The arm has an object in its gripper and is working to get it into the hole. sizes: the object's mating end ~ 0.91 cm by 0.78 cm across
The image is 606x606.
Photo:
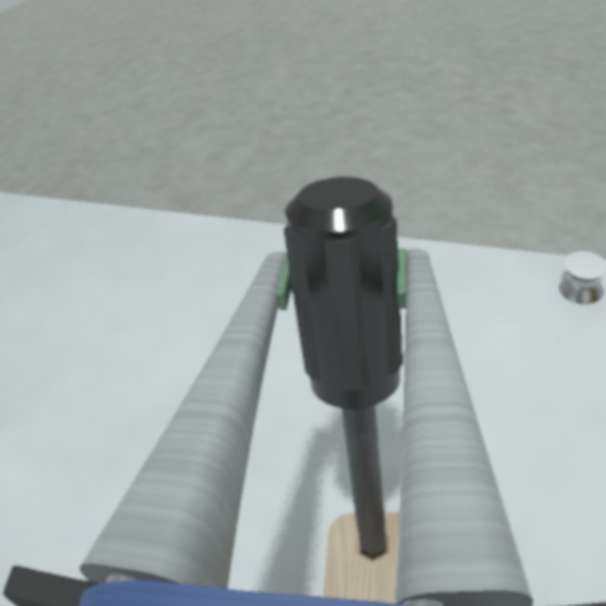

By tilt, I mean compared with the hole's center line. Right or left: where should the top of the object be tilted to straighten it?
left

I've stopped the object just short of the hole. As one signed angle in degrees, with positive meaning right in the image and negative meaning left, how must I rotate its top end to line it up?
-2°

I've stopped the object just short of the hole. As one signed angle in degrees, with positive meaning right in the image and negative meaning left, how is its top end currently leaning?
2°

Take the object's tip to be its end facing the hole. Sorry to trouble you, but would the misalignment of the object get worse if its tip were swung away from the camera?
No

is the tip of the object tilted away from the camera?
no

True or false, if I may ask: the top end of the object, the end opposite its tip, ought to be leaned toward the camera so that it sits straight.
True
